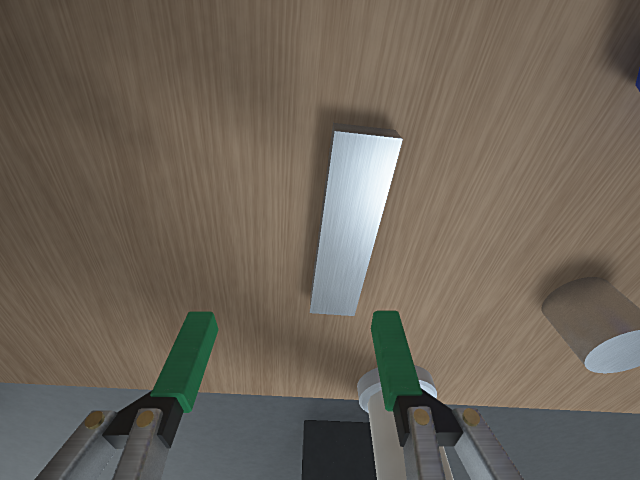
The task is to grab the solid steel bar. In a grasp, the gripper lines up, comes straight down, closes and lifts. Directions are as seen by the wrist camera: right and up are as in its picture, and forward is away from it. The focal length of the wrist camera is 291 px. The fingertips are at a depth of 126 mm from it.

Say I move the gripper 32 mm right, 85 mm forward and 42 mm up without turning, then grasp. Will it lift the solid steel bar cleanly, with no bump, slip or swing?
Yes.

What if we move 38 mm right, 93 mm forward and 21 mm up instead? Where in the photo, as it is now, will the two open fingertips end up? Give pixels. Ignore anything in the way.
[310, 258] and [399, 258]

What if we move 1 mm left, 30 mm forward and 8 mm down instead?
[234, 320] and [359, 319]

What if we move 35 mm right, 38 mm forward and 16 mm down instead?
[303, 330] and [422, 329]

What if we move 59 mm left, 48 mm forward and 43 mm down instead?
[146, 370] and [259, 370]

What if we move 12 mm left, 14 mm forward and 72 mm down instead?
[201, 463] and [341, 462]

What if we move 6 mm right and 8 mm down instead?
[229, 338] and [384, 338]

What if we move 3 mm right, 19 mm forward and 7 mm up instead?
[235, 296] and [370, 295]

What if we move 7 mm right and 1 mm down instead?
[232, 323] and [388, 322]
